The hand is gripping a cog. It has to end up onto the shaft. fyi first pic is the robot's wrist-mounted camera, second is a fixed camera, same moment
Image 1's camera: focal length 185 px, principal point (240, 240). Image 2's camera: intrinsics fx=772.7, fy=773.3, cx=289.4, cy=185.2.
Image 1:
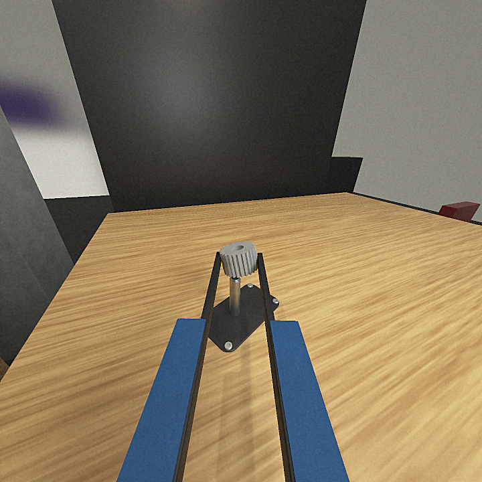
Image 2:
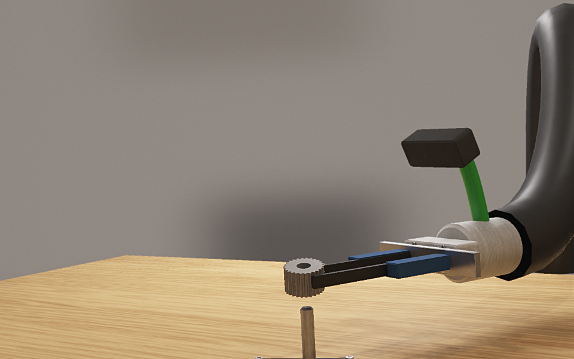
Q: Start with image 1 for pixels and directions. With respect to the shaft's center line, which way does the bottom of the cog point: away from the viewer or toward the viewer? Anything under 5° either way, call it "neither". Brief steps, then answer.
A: If it were straight, the cog would be seen about 55° from end-on
It's seen about 63° from end-on
Its rear end leans 63 - 55 = 8° away from the viewer, so its bottom points toward the viewer
Final answer: Toward
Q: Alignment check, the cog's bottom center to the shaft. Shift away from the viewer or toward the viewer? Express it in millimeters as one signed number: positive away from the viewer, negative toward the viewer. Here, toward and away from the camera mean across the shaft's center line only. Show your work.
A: Image 1: bottom at (241, 268), shaft at (235, 277)
Image 2: bottom at (304, 289), shaft at (306, 306)
Let g be the gap along the axis, d the offset away from image 1's camera, and s the offset to the right in image 1
s ≈ 5.2 mm
In image 1 it looks 7.5 mm out along the axis: 0.79 g + 0.62 d - 0.01 s = 7.5
In image 2 it looks 12.7 mm out along the axis: 0.98 g - 0.12 d + 0.17 s = 12.7
Solving: g = 11.7 mm, d = -2.8 mm
Final answer: 2.8
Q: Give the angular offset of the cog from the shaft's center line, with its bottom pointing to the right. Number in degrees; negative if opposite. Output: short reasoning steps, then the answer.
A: Bottom at (241, 268)
10 mm back along its center line: (239, 257)
If it were straight, that would be at (241, 258)
The difference has a component of 2.5 px to the left
At about 1.23 px/mm, that's 2.5 / 1.23 = 2.0 mm
Its rear end leans asin(2.0 / 10) = 12° that way, so its bottom points to the right
Final answer: 12
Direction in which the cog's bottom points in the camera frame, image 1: [0.18, 0.93, 0.33]
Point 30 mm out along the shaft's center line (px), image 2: (304, 265)
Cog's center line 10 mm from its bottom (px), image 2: (304, 276)
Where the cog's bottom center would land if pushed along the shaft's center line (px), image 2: (305, 305)
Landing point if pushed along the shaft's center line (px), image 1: (241, 279)
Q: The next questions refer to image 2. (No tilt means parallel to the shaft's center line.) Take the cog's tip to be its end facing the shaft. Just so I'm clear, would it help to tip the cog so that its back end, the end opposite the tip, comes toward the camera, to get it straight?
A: No
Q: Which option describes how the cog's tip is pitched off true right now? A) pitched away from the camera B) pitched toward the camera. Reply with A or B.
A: A
